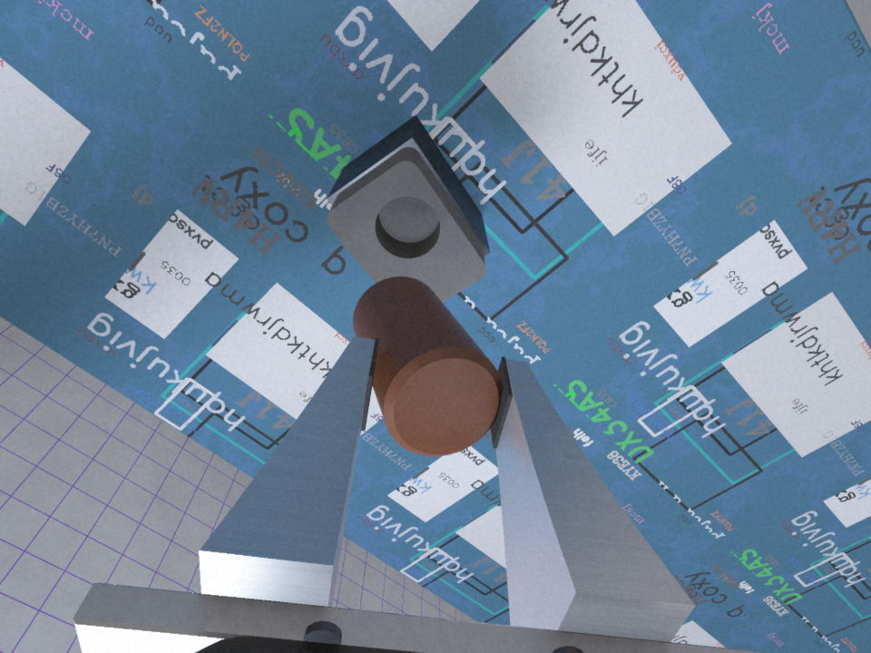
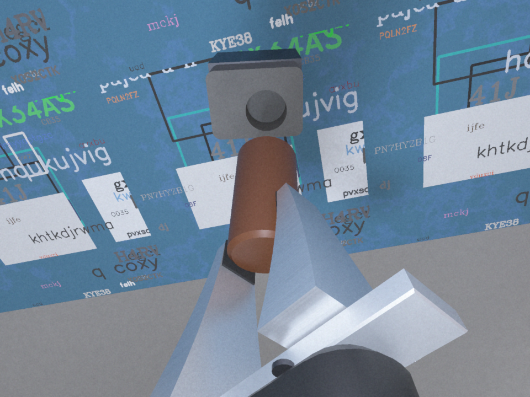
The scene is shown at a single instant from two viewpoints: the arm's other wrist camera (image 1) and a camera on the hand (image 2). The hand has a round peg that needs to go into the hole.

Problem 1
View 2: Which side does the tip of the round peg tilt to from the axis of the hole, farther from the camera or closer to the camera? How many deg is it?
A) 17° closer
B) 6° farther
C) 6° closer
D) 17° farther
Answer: A
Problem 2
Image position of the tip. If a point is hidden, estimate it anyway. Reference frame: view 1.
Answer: (396, 317)
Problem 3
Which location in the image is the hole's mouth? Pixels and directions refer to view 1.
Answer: (407, 228)
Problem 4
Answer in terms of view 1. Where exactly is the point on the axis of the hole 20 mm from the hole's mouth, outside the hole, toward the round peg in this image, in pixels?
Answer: (405, 244)
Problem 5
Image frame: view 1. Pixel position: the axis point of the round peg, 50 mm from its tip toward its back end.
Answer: (435, 386)
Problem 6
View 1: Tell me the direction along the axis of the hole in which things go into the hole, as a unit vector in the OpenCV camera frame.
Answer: [0.00, -0.51, 0.86]
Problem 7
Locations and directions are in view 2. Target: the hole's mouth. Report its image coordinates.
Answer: (266, 111)
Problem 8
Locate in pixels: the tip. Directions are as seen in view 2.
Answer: (266, 157)
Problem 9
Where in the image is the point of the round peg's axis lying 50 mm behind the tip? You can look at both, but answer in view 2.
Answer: (264, 234)
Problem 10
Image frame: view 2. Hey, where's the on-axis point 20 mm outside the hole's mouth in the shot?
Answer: (266, 119)
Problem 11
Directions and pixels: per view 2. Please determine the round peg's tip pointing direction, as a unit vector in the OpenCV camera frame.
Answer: [0.02, -0.74, 0.68]
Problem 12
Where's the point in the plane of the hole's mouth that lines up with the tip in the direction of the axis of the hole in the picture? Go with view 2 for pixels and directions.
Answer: (266, 111)
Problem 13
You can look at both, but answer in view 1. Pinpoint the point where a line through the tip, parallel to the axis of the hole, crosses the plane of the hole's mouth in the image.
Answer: (407, 228)
